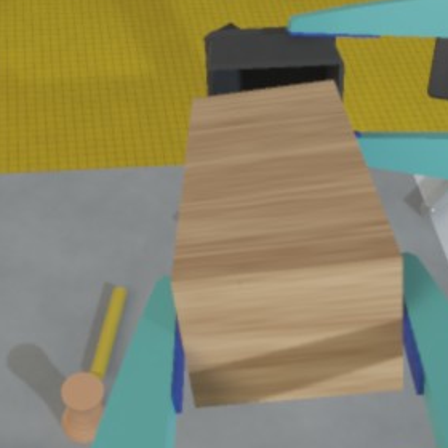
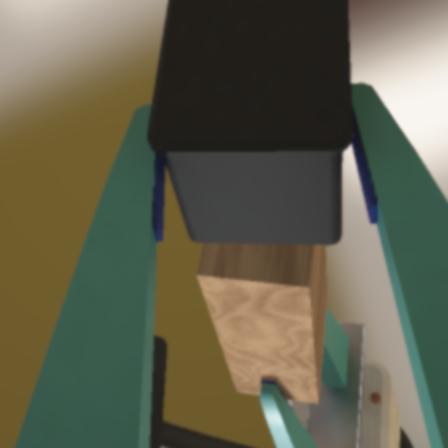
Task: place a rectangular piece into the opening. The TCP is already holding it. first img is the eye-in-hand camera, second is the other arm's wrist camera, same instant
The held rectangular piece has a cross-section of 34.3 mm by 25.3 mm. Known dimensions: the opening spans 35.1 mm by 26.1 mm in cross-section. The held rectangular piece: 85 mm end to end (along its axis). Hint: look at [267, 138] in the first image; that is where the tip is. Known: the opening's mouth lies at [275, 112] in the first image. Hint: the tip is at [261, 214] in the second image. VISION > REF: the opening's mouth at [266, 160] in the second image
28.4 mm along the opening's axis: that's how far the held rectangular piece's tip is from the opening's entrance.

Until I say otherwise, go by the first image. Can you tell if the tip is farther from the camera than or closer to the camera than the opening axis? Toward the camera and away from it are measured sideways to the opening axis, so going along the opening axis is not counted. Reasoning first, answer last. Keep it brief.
The first image: tip at [267, 138], opening at [275, 112]
The second image: tip at [261, 214], opening at [266, 160]
Let g be the gap along the axis, d the offset away from the first image's camera, and s the offset to the right in the first image
s ≈ -3.2 mm
In the first image it looks 5.8 mm out along the axis: 0.33 g + 0.94 d + 0.02 s = 5.8
In the second image it looks 12.4 mm out along the axis: 0.56 g + 0.23 d + 0.8 s = 12.4
Solving: g = 28.2 mm, d = -3.7 mm
So: Closer
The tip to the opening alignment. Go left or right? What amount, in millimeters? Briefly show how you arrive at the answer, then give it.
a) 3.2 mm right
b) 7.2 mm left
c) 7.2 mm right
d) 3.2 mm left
Tip at [267, 138], opening at [275, 112]
Gap along the axis ≈ 28.4 mm
Pushed straight in, it lands at [262, 101]
Its miss has a component of 11.2 px left
Scale that way ≈ 3.54 px/mm
Offset = 11.2 / 3.54 = 3.2 mm
So: a
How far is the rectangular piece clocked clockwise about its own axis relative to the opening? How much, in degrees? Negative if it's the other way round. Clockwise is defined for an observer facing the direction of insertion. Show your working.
Across its tip, its midline runs from [199, 146] to [336, 129]
Matched to the opening, that would run from [199, 141] to [336, 135]
So it's rolled about 5° counterclockwise
So: -5
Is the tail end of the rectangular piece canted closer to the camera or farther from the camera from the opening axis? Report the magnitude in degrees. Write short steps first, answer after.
If it were straight, the rectangular piece would be seen about 21° from end-on
It's seen about 22° from end-on
Its tail end leans 22 - 21 = 1° farther from the camera, so its tip points closer to the camera
So: Farther, 1 deg
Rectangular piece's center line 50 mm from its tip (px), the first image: [278, 232]
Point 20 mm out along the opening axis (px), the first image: [279, 138]
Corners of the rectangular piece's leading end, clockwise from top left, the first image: [192, 98], [333, 80], [338, 176], [206, 191]
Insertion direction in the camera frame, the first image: [0.04, -0.53, 0.85]
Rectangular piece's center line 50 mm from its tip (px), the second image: [276, 300]
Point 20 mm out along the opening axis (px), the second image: [273, 210]
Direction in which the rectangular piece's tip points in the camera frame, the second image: [-0.17, -0.59, -0.79]
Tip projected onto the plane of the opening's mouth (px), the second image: [251, 145]
